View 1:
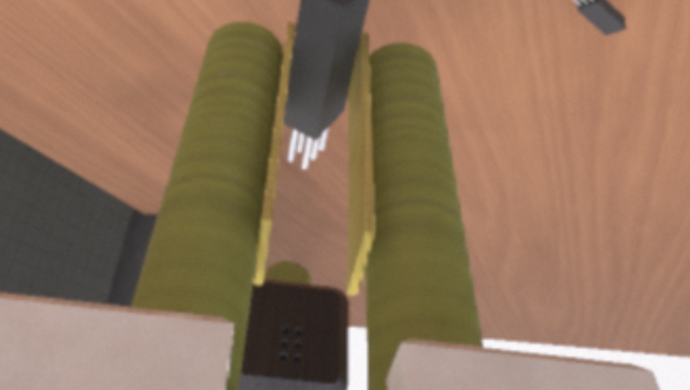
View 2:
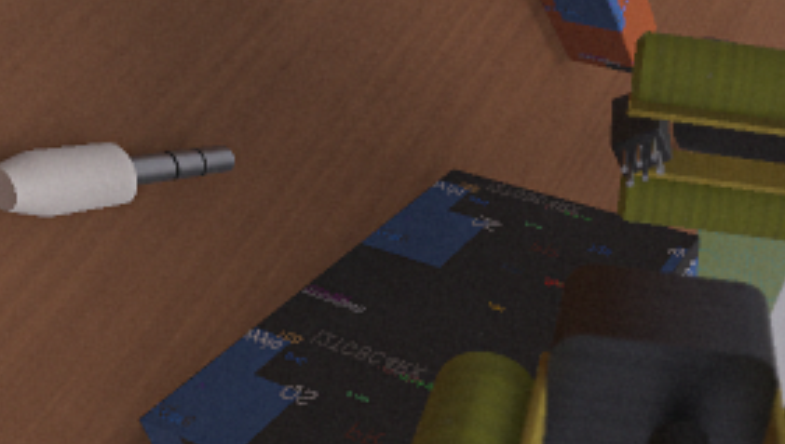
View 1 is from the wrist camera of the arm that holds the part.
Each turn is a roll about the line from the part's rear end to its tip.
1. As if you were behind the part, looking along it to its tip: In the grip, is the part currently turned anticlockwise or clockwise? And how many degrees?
29° clockwise
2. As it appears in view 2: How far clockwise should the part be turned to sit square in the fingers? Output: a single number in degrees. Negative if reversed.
29
